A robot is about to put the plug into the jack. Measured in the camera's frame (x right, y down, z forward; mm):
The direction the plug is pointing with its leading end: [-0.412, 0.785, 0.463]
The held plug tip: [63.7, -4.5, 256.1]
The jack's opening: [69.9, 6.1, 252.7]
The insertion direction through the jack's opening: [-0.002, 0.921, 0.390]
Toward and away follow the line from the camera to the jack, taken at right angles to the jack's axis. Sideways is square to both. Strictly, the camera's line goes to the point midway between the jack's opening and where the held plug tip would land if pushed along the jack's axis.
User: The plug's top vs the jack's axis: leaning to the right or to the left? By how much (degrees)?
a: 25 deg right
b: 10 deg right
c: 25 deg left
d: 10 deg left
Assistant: a
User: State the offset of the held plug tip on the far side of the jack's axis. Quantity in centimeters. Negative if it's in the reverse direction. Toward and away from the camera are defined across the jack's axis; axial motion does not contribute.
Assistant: 0.54
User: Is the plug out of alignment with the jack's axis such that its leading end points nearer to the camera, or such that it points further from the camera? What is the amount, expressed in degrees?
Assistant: 0 deg
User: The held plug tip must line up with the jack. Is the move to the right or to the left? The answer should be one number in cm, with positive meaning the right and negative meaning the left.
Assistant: 0.79
